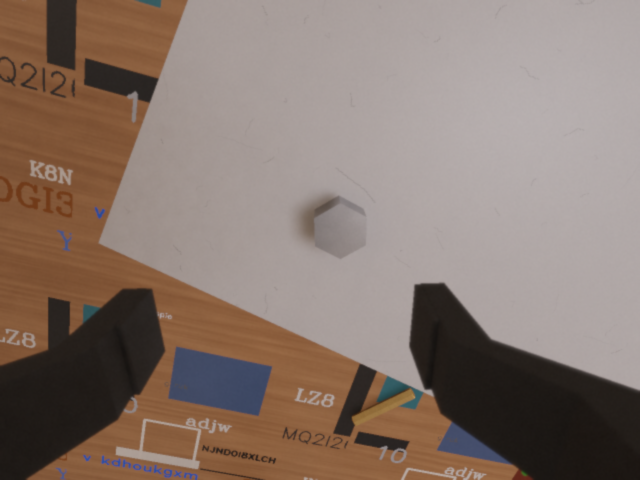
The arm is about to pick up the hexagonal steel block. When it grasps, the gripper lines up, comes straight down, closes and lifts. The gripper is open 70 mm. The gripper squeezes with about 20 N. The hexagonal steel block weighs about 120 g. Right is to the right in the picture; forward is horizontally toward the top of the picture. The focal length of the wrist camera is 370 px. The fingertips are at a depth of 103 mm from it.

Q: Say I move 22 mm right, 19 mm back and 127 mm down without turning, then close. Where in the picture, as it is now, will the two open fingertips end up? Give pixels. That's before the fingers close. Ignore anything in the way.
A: (282, 227) and (396, 225)

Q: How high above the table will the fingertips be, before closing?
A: 12 mm

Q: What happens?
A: It's held firmly, and lifts cleanly.
